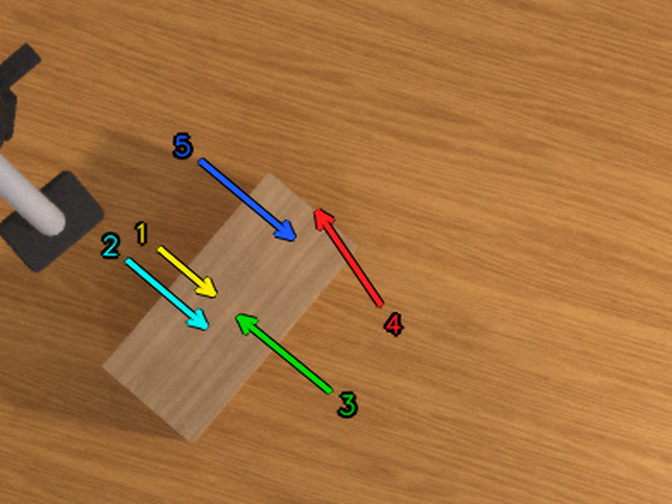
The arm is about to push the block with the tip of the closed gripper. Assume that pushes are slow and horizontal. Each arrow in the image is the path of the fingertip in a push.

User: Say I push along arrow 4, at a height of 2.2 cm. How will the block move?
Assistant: It slides, and turns counterclockwise by about 25° (seen from above).
